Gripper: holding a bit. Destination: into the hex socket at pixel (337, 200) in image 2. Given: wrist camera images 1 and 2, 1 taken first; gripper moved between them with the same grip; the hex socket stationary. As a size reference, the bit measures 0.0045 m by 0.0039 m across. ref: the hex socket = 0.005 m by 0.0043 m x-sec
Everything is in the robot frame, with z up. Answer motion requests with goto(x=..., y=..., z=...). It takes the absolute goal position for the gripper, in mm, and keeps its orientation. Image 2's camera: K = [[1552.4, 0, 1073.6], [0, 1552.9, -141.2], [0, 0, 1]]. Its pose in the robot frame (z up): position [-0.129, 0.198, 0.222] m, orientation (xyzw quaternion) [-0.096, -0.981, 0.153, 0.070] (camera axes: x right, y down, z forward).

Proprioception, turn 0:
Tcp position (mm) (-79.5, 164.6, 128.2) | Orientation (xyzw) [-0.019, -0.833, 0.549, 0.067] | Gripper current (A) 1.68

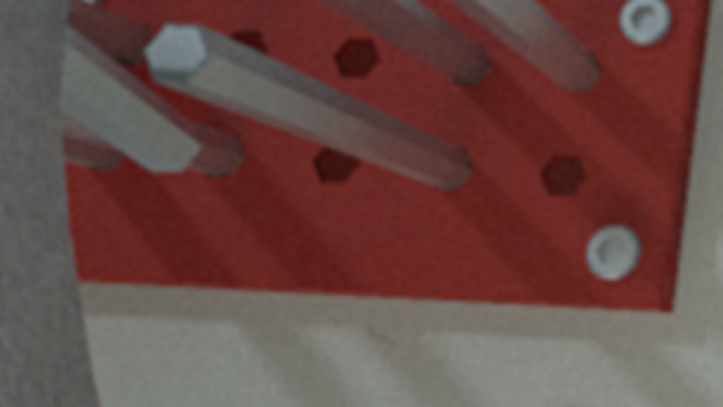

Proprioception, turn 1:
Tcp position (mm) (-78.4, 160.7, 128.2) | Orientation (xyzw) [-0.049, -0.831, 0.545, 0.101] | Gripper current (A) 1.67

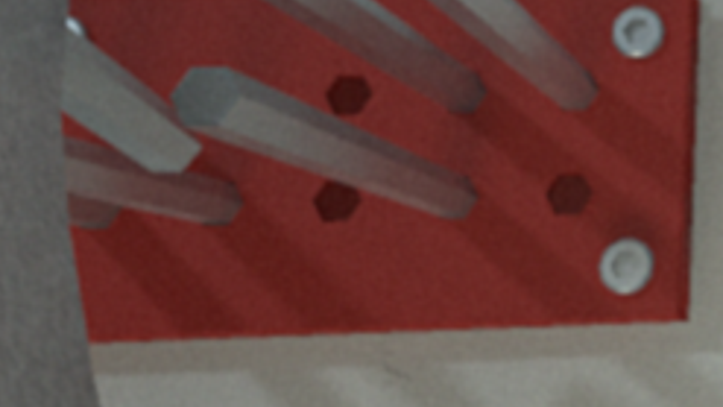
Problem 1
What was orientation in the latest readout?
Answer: [-0.049, -0.831, 0.545, 0.101]
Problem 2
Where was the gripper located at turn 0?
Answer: (-79.5, 164.6, 128.2)
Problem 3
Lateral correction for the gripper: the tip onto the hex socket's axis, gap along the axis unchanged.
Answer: goto(x=-78.4, y=160.8, z=128.2)
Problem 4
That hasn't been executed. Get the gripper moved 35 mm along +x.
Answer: goto(x=-43.4, y=160.7, z=128.2)
